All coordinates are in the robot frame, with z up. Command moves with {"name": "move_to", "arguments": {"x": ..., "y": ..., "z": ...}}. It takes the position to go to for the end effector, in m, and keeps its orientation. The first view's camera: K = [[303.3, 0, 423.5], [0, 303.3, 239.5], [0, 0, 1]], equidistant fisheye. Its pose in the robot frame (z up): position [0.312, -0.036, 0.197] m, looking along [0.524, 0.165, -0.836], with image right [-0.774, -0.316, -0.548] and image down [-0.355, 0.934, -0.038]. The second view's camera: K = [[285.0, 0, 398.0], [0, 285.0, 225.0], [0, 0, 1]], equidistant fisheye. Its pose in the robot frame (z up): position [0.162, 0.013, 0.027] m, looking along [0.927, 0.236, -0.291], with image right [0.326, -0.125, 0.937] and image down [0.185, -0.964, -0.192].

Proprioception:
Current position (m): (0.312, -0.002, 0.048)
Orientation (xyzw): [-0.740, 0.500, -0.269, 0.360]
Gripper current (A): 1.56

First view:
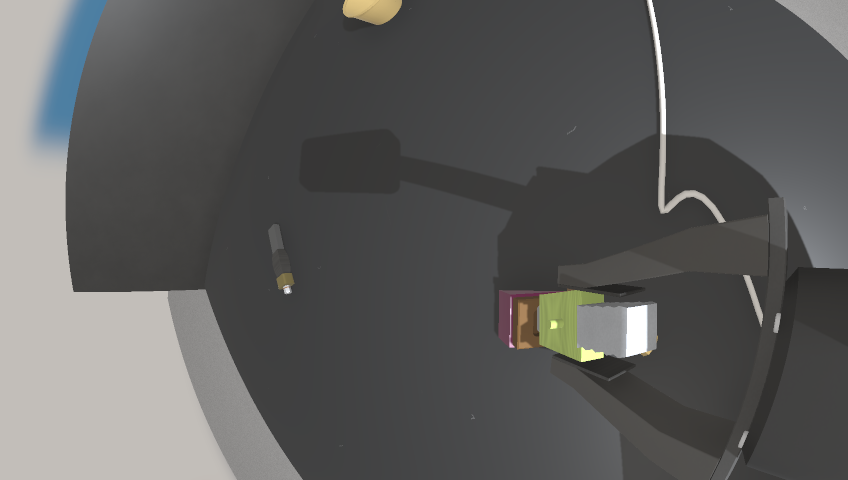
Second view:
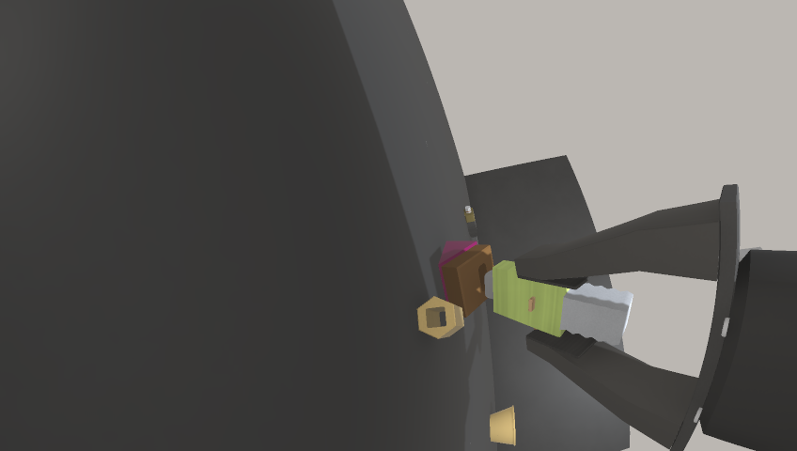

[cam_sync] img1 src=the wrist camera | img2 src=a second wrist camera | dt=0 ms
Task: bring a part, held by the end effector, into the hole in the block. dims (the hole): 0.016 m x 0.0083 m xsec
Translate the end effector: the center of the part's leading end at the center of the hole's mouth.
{"name": "move_to", "arguments": {"x": 0.313, "y": 0.002, "z": 0.046}}
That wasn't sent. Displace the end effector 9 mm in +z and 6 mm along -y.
{"name": "move_to", "arguments": {"x": 0.312, "y": -0.008, "z": 0.057}}
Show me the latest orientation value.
[-0.740, 0.500, -0.269, 0.360]
